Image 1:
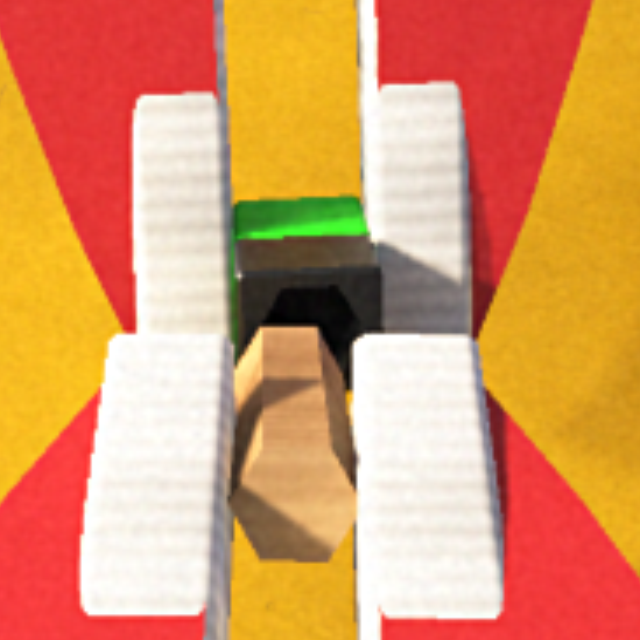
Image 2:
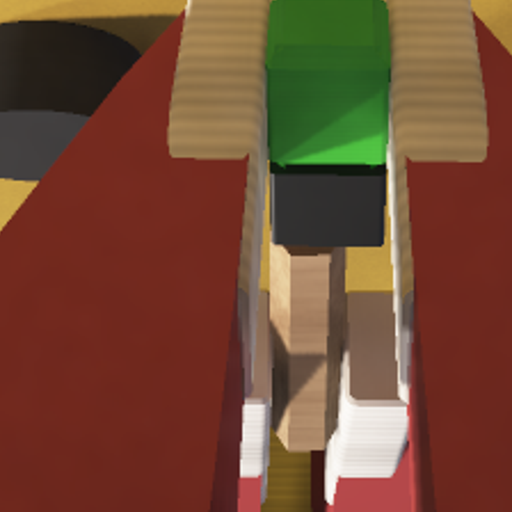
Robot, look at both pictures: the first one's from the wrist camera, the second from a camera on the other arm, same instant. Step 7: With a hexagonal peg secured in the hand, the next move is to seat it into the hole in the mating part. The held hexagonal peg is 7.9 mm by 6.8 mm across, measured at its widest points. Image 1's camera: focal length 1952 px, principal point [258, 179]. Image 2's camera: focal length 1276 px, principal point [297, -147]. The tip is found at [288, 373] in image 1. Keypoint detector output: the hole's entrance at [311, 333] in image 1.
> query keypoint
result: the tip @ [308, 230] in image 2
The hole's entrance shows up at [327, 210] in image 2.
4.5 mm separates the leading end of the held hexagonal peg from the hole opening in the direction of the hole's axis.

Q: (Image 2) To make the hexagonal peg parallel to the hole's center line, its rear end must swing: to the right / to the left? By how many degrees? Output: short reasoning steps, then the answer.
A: Tip at [308, 230]
20 mm back along its center line: [306, 367]
If it were straight, that would be at [309, 357]
The difference has a component of 3.6 px to the left
At about 9.11 px/mm, that's 3.6 / 9.11 = 0.4 mm
Its rear end leans asin(0.4 / 20) = 1° that way, so its tip points to the right
So: 1 degree right
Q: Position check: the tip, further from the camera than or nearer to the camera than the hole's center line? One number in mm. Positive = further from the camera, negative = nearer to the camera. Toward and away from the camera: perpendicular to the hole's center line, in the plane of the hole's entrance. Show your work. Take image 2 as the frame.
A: Image 2: tip at [308, 230], hole at [327, 210]
Image 1: tip at [288, 373], hole at [311, 333]
Let g be the gap along the axis, d the offset away from image 2's camera, and s the offset to the right in image 2
s ≈ -1.9 mm
In image 2 it looks 2.0 mm out along the axis: 0.68 g - 0.73 d - 0.01 s = 2.0
In image 1 it looks 2.6 mm out along the axis: 0.3 g + 0.94 d + 0.13 s = 2.6
Solving: g = 4.6 mm, d = 1.6 mm
So: 1.6
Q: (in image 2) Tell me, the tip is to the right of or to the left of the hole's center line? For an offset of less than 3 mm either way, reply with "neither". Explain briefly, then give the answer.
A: Tip at [308, 230], hole at [327, 210]
Gap along the axis ≈ 4.5 mm
Pushed straight in, it lands at [308, 198]
Its miss has a component of 19.2 px to the left
Scale that way ≈ 10.03 px/mm
Offset = 19.2 / 10.03 = 1.9 mm
So: neither
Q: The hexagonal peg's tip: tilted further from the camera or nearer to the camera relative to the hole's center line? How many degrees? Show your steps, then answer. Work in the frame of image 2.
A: Tip at [308, 230]
20 mm back along its center line: [306, 367]
If it were straight, that would be at [309, 357]
The difference has a component of 9.9 px nearer to the camera
At about 7.84 px/mm, that's 9.9 / 7.84 = 1.3 mm
Its rear end leans asin(1.3 / 20) = 4° that way, so its tip points further from the camera
So: 4 degrees further
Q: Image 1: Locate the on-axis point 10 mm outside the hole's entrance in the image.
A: [317, 376]
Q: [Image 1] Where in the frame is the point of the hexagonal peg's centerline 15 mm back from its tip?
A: [291, 433]
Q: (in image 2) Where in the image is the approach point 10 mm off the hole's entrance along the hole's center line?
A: [327, 279]
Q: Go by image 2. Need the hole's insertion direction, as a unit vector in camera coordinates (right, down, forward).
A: [-0.01, -0.85, -0.52]
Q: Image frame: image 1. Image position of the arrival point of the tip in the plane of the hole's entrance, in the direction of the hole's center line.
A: [285, 353]
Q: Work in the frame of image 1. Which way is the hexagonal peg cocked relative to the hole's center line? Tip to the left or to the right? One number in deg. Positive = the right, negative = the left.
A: 1
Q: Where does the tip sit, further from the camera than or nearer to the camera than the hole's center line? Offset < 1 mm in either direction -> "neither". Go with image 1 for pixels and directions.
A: further
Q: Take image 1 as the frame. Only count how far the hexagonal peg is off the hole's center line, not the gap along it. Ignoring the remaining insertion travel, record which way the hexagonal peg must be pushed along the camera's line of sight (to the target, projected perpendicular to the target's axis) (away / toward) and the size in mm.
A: Toward, 1.3 mm
